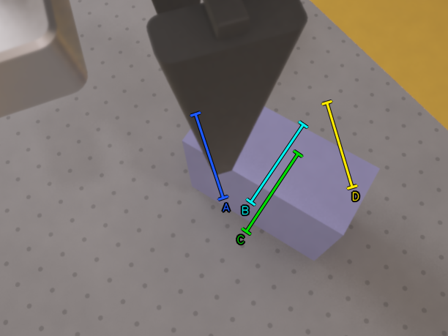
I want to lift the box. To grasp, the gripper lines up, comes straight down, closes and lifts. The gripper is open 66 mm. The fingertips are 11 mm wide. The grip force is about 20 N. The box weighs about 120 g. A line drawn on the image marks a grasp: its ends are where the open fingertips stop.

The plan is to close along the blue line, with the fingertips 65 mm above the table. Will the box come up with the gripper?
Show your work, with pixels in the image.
Open fingertips: [195, 114] and [223, 197]
Way in: clear.
The fingers overlap it by 22 mm from their tips.
They meet a corner or a slope.
That's too steep for friction to hold.
Answer: No
